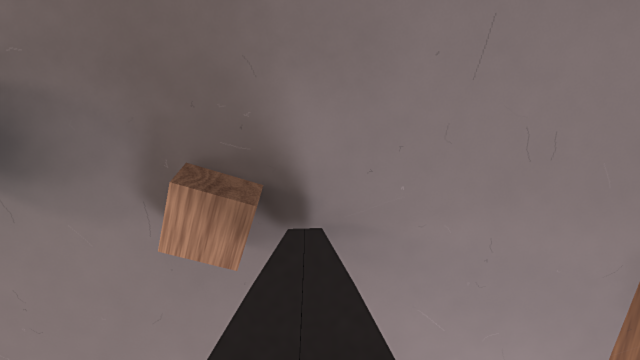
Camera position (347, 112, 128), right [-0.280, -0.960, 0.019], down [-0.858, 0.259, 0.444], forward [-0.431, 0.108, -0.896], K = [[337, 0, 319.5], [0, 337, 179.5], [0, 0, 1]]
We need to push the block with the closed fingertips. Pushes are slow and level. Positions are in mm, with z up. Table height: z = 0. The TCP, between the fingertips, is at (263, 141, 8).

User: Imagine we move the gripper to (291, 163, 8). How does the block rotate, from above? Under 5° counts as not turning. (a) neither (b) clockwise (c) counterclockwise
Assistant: c
